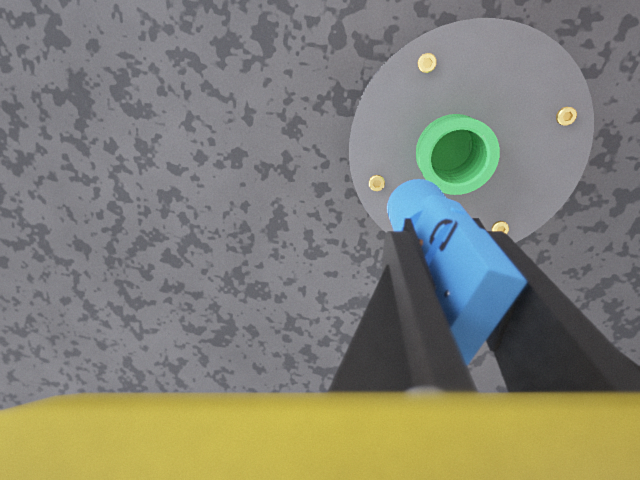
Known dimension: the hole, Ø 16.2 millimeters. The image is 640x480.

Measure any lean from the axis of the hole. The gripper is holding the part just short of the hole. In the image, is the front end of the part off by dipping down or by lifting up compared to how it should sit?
up

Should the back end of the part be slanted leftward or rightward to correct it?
It should be slanted leftward.

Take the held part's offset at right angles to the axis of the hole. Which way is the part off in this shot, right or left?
It's off to the left.

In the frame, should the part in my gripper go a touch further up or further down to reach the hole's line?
up

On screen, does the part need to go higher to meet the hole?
Yes

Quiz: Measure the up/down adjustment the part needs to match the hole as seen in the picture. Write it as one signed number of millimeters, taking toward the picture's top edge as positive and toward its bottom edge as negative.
+10 mm
